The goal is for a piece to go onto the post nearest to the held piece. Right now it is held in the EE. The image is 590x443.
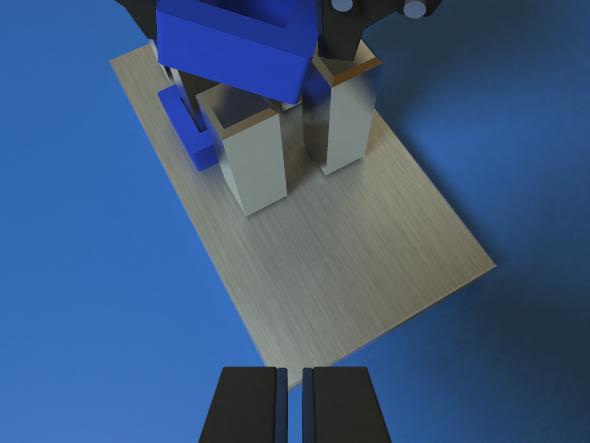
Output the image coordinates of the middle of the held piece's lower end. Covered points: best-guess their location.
(245, 41)
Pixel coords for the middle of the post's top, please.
(235, 100)
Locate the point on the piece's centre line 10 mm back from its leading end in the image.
(250, 8)
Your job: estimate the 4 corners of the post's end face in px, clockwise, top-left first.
(202, 92), (246, 72), (269, 107), (223, 129)
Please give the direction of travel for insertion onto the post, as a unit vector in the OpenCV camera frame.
[0.03, 0.39, 0.92]
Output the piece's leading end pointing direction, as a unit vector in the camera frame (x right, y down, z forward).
[-0.22, 0.51, 0.83]
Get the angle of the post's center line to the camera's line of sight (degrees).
38 degrees
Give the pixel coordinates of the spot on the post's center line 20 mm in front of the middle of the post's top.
(224, 53)
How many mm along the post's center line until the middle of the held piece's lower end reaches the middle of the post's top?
21 mm
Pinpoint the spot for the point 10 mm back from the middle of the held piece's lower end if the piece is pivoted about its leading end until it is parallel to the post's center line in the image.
(240, 12)
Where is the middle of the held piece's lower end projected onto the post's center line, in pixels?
(224, 51)
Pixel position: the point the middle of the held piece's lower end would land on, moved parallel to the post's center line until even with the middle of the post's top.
(253, 91)
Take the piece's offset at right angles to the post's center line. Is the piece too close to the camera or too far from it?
Too far
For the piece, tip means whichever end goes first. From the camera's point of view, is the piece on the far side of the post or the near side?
The far side
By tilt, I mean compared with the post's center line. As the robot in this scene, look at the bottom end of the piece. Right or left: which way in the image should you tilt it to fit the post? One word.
right
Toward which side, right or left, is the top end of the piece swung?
right
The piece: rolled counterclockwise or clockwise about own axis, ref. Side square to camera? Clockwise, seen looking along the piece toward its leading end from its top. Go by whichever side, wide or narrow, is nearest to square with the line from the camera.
Clockwise
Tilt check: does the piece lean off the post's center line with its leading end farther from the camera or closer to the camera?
Closer
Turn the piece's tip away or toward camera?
away
